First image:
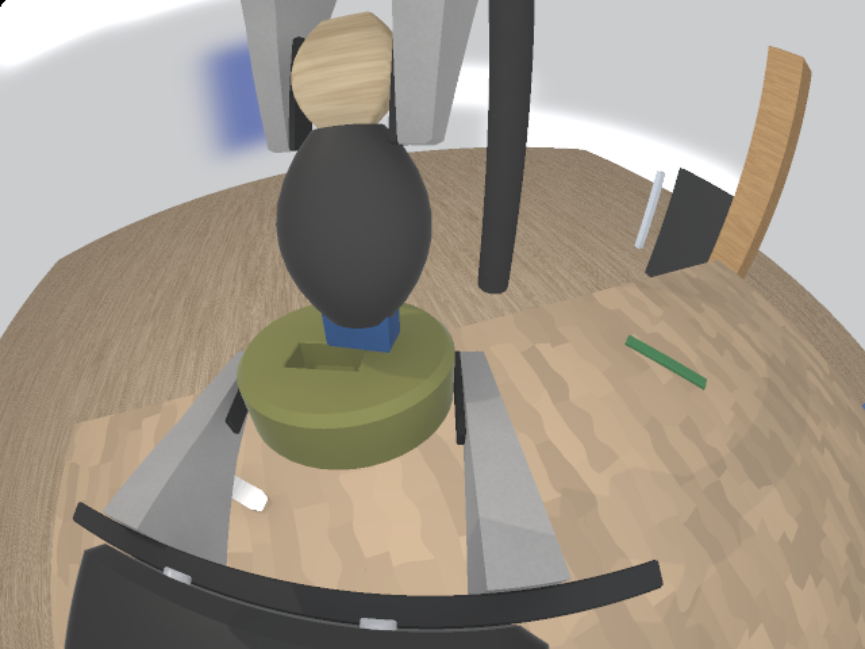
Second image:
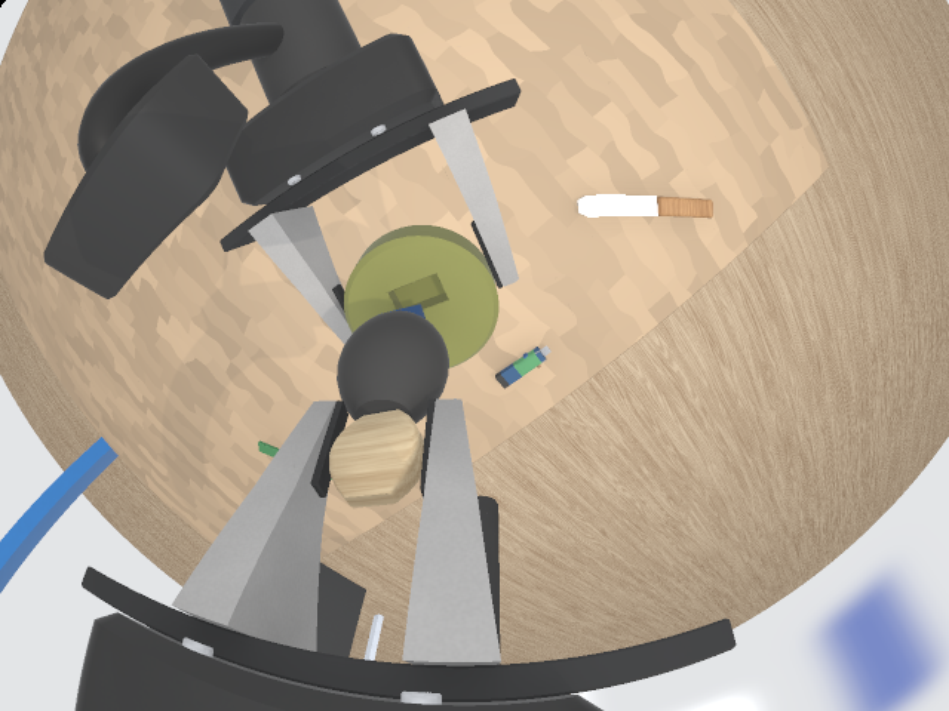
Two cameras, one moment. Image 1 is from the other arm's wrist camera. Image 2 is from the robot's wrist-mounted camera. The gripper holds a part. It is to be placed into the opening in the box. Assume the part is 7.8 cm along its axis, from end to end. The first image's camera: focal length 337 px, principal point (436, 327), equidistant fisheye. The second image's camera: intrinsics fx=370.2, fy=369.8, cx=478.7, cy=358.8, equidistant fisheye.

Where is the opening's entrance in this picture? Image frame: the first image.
(325, 355)

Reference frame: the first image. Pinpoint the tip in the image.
(364, 340)

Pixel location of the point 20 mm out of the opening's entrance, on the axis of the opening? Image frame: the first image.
(312, 281)

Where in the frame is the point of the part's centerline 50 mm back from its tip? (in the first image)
(348, 136)

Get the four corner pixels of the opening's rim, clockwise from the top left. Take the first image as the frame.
(299, 341), (367, 344), (357, 370), (283, 366)

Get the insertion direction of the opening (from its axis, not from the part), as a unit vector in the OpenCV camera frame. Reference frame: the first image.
[0.00, 0.87, 0.49]

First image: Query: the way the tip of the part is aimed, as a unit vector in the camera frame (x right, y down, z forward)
[0.00, 0.87, 0.49]

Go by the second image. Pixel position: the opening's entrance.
(417, 296)

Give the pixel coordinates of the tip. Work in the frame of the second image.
(403, 318)

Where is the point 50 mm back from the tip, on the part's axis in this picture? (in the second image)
(384, 413)

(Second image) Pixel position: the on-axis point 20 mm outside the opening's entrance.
(413, 325)

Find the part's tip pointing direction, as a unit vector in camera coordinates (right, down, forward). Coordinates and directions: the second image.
[-0.06, -0.60, 0.80]

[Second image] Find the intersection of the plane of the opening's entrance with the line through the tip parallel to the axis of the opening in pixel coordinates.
(403, 317)

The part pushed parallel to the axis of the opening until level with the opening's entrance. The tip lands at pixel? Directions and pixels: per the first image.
(364, 343)

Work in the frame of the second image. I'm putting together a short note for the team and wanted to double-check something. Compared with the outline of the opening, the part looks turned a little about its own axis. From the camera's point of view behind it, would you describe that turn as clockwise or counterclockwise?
Clockwise

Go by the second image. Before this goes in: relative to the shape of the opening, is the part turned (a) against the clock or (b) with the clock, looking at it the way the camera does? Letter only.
b

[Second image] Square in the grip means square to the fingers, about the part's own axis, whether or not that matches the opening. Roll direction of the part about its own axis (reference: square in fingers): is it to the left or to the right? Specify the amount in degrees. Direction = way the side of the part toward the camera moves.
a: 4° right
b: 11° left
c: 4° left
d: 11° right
b

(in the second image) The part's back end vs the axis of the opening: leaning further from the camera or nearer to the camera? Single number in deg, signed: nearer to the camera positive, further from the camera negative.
0

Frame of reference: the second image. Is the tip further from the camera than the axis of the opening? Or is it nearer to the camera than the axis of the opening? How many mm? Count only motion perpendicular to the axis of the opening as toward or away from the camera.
further, 10 mm
